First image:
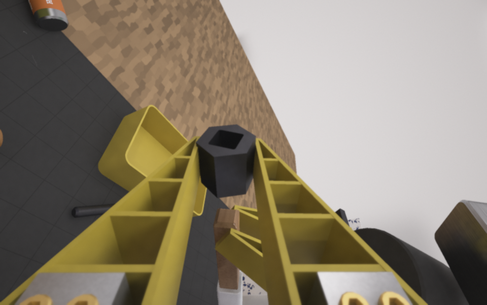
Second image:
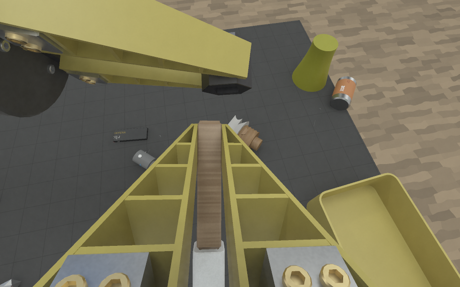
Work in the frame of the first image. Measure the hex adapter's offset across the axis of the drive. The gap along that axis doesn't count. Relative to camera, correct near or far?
Near
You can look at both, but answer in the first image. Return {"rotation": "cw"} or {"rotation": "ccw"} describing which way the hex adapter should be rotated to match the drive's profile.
{"rotation": "ccw"}
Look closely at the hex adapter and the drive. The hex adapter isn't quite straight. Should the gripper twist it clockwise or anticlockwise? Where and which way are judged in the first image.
anticlockwise
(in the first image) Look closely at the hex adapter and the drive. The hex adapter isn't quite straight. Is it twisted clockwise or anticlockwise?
clockwise
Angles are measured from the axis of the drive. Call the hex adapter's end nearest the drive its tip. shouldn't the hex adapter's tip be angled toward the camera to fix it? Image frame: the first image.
yes
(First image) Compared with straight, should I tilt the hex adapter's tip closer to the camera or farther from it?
Closer to the camera.
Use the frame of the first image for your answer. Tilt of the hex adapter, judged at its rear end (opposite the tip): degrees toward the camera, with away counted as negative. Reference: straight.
2°
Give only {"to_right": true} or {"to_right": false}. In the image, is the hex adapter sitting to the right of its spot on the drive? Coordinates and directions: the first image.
{"to_right": true}
